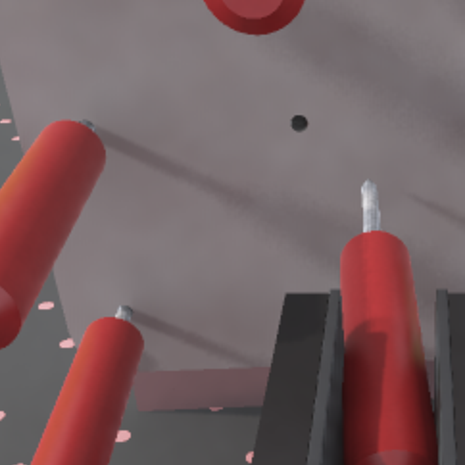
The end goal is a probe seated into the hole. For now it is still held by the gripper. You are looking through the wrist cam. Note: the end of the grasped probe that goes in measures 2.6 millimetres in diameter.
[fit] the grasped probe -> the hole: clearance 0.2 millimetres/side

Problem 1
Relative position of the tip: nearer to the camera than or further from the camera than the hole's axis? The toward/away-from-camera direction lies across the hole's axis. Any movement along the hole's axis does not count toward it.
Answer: Further
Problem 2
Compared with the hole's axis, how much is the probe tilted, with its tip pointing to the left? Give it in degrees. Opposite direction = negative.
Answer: 0
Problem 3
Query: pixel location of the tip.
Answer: (368, 179)
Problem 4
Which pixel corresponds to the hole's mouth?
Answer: (299, 123)
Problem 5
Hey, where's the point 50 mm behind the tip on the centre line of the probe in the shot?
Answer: (381, 338)
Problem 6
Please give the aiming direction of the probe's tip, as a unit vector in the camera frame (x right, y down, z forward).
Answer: [-0.07, -0.59, 0.81]
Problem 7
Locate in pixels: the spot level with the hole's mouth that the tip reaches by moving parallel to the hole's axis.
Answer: (368, 175)
